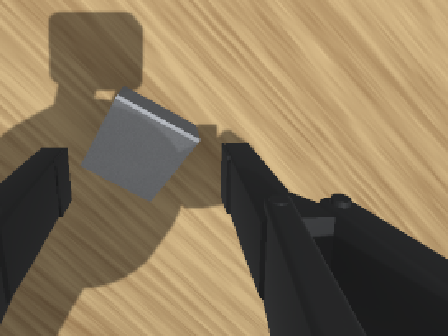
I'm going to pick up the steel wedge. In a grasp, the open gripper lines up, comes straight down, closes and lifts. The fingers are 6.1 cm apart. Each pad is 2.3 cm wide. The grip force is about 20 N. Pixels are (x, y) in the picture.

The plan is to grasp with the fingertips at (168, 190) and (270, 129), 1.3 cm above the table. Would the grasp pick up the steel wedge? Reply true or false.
false
